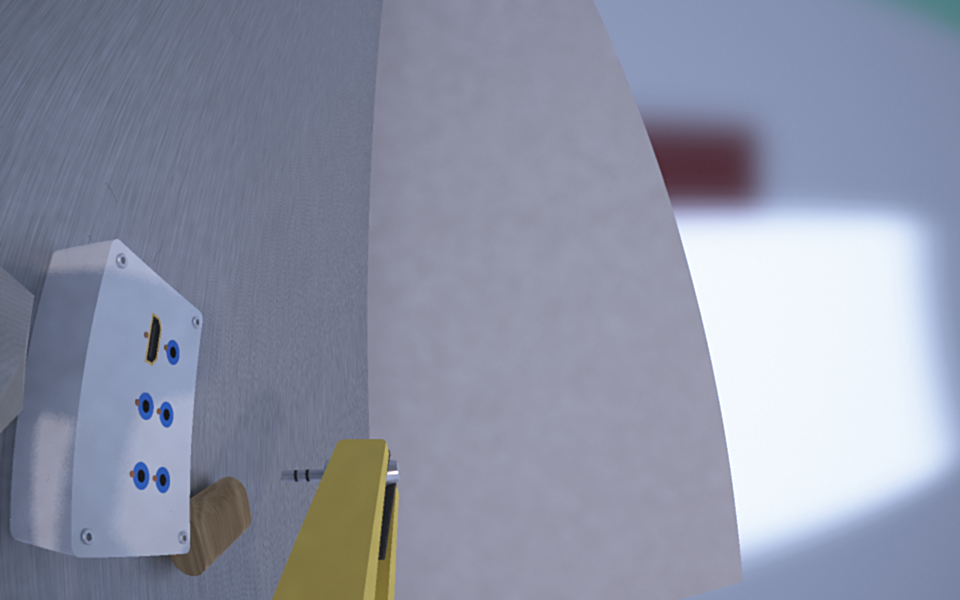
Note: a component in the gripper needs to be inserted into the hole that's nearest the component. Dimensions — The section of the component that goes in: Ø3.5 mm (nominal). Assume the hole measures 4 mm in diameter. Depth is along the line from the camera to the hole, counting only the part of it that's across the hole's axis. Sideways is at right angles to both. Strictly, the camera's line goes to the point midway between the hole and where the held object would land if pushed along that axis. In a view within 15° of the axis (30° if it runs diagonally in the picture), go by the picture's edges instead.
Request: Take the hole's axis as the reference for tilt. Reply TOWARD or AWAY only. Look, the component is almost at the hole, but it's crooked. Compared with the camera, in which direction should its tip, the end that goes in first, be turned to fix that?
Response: AWAY
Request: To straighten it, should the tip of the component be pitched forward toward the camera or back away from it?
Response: The tip should be pitched back away from the camera.
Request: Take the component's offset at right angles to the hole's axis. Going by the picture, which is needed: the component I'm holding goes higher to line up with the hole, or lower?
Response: lower
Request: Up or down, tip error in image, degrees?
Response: Down 1.6°
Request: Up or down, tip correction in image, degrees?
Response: Up 1.6°
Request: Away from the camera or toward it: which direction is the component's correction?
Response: Toward the camera.
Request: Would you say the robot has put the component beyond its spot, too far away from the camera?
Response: Yes
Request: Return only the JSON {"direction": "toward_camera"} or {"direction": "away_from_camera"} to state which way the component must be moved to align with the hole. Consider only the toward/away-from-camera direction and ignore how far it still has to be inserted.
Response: {"direction": "toward_camera"}
